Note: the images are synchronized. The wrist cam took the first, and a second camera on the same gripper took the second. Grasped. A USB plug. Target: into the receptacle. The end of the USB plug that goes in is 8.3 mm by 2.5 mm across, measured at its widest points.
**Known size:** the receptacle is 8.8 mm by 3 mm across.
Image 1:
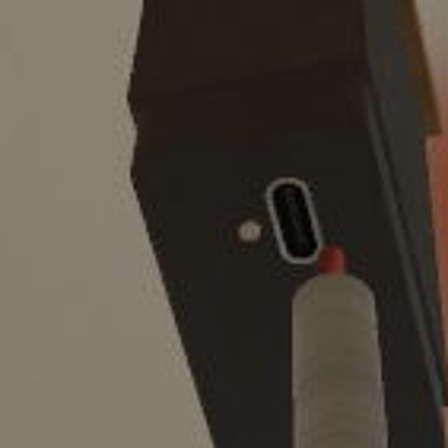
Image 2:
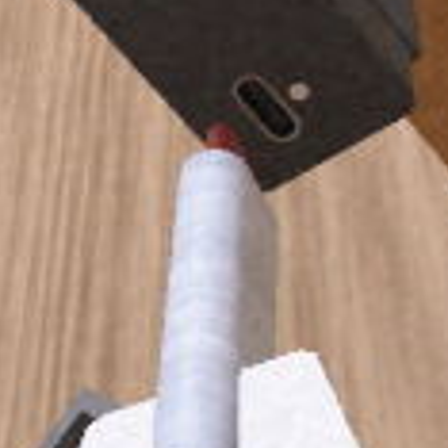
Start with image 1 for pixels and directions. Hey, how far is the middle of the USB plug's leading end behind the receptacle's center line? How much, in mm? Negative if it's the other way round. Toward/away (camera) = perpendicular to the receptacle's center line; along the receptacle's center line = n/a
1.4

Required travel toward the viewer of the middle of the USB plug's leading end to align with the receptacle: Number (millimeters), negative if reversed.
1.4

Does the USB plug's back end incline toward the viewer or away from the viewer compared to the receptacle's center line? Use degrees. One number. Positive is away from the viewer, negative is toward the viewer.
0

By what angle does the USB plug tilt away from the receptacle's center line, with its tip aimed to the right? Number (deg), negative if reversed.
-2

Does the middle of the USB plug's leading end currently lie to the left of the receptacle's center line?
no

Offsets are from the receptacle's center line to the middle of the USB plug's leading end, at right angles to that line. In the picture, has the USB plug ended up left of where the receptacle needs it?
No

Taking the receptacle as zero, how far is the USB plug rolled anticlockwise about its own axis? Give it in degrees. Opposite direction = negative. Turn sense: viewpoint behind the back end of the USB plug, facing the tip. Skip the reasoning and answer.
-12

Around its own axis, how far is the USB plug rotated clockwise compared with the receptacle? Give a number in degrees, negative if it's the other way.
12
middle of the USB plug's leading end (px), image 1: (330, 282)
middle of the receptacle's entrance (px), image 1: (294, 221)
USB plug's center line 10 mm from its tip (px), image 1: (334, 357)
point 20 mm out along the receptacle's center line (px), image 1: (292, 367)
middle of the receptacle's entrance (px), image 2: (266, 108)
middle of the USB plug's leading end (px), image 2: (232, 151)
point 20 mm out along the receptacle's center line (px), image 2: (266, 238)
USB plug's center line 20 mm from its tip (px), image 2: (223, 295)
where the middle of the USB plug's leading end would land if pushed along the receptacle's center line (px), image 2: (233, 108)
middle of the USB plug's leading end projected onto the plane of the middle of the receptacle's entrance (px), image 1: (329, 233)

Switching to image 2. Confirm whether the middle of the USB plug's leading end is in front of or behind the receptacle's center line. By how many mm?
0.0 mm
